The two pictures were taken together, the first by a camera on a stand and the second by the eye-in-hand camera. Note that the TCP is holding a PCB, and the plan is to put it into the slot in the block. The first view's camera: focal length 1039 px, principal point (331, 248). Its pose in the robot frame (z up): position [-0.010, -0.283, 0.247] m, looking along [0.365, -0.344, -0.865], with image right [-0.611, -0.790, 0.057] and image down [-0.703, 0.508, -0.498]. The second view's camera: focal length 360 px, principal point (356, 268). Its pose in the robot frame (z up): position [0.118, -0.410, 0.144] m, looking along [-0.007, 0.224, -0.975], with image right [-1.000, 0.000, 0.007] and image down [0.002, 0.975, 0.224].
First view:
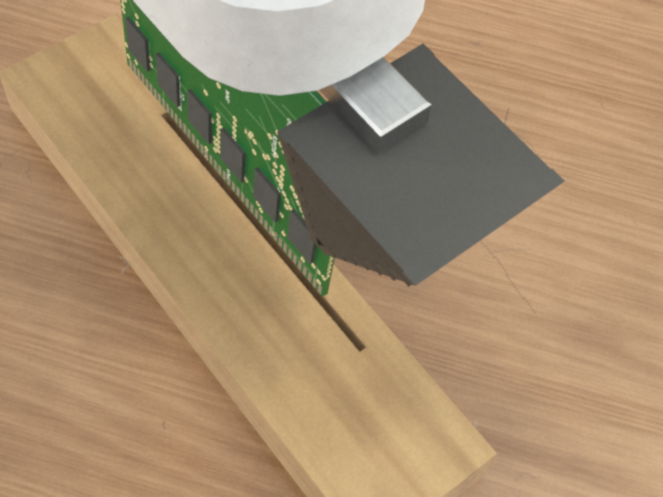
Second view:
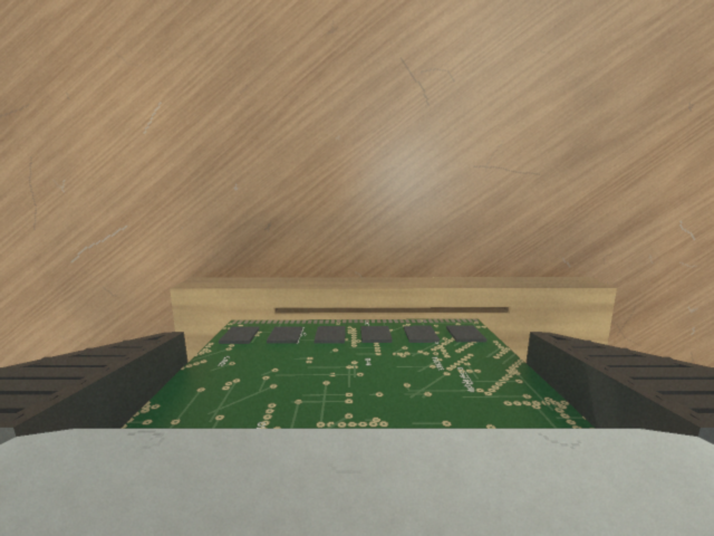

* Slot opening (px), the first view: (257, 223)
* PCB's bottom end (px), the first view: (221, 173)
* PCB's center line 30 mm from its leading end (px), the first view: (222, 98)
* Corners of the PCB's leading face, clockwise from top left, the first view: (131, 69), (136, 67), (322, 288), (317, 291)
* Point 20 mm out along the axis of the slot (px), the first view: (257, 180)
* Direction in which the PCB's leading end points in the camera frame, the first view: [-0.10, 0.51, 0.85]
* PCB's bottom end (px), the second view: (355, 321)
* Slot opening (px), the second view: (392, 310)
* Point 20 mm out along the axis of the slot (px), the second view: (398, 331)
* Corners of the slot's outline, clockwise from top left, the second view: (279, 308), (504, 307), (504, 312), (279, 313)
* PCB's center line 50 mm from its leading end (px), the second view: (357, 396)
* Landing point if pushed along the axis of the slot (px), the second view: (355, 313)
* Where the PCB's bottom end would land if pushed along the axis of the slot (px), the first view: (222, 189)
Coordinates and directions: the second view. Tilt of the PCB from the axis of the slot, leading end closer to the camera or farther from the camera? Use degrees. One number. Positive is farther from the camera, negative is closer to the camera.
2.3
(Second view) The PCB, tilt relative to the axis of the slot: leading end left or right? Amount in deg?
Left, 0.9°
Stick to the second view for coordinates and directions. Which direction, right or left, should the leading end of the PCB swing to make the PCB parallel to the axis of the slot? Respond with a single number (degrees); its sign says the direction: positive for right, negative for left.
0.9
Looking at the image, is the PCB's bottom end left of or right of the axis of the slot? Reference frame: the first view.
Left
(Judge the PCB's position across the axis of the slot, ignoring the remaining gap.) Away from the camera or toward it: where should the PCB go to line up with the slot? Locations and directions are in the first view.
Toward it
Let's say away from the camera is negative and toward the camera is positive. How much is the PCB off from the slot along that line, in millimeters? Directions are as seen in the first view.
-11 mm
